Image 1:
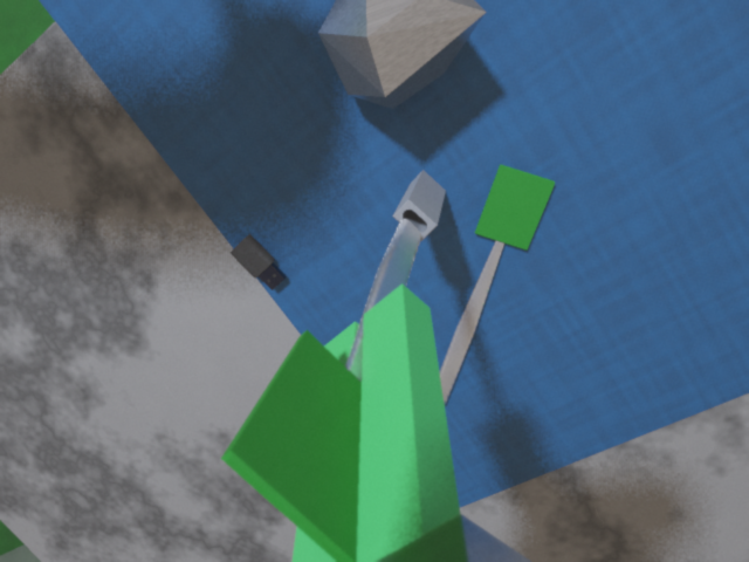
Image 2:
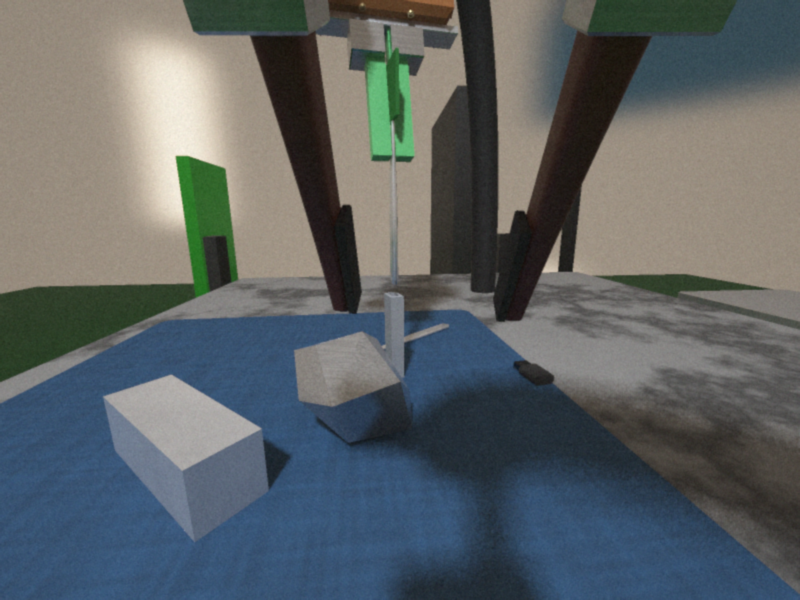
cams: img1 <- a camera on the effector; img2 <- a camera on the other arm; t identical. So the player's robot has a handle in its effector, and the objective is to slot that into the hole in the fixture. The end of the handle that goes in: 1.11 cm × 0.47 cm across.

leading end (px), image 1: [411, 227]
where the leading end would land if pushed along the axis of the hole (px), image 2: [394, 294]
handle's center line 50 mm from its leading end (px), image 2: [393, 218]
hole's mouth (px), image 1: [414, 221]
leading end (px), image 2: [394, 283]
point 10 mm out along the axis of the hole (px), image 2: [393, 281]
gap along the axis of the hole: 9 mm
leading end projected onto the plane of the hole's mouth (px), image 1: [413, 221]
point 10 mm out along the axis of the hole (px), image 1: [412, 227]
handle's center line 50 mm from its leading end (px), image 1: [394, 270]
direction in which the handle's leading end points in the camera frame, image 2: [0.01, 0.97, 0.23]

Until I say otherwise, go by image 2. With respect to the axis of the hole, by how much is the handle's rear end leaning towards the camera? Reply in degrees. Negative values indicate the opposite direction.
0
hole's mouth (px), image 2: [393, 294]
